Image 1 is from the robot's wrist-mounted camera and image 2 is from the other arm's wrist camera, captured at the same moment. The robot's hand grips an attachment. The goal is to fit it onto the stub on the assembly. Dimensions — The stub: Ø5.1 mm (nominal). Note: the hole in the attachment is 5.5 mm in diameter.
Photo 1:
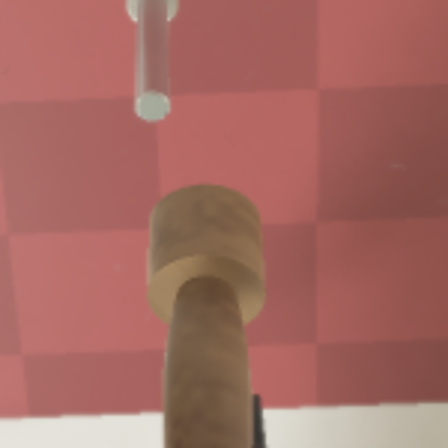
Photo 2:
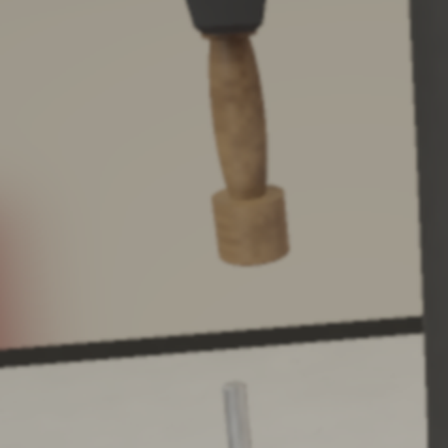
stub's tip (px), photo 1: (152, 107)
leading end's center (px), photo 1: (205, 222)
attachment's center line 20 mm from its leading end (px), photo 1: (206, 349)
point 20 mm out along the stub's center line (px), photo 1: (153, 188)
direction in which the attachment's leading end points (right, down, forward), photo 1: [0.03, -0.58, 0.81]
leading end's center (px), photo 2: (254, 253)
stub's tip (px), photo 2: (233, 384)
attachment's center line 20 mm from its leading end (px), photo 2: (243, 153)
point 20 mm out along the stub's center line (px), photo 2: (224, 289)
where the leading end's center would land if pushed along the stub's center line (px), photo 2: (265, 382)
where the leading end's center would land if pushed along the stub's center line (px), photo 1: (198, 110)
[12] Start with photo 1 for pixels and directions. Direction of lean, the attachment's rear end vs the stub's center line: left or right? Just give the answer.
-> left
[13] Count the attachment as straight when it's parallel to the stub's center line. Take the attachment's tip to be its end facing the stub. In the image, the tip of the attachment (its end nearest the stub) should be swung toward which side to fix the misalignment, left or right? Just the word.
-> left
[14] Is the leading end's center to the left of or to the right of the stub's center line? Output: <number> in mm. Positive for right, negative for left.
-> 7
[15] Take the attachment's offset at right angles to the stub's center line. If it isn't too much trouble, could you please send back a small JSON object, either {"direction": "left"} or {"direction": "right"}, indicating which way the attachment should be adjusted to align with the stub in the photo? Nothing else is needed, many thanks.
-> {"direction": "left"}
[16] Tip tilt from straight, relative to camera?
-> 10° toward the camera.
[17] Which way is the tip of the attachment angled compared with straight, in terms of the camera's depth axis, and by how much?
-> Toward the camera, 10°
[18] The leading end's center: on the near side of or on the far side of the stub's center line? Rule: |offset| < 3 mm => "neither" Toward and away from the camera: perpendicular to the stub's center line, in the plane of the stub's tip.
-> neither
